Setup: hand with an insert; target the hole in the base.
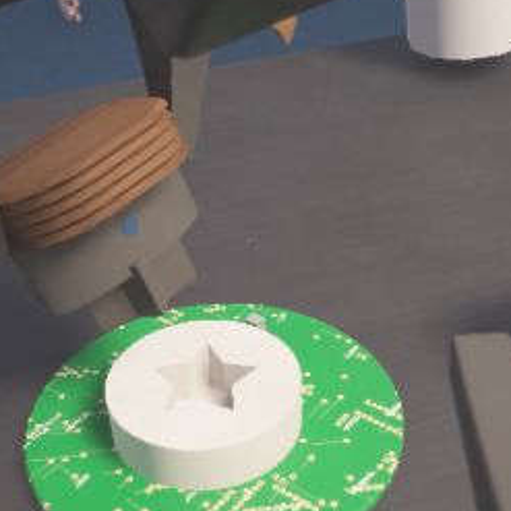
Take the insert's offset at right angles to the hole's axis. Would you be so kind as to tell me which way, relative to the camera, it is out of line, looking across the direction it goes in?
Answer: Away from the camera

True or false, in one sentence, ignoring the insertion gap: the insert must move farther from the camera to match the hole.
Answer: False, it must not move farther from the camera.

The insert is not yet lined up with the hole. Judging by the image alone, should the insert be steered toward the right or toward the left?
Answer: Toward the right

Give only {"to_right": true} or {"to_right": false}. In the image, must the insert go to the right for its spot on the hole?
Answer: {"to_right": true}

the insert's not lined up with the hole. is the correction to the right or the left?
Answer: to the right

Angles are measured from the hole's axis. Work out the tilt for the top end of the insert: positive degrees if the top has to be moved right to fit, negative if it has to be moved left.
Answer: +19°

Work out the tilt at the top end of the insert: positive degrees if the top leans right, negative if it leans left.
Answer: -19°

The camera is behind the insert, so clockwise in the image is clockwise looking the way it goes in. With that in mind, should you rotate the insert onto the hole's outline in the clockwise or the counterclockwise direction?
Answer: Rotate it in the counterclockwise direction.

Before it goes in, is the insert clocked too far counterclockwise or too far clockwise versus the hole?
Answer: clockwise

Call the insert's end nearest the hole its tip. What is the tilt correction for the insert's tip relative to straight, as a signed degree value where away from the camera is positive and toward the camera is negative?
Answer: +8°
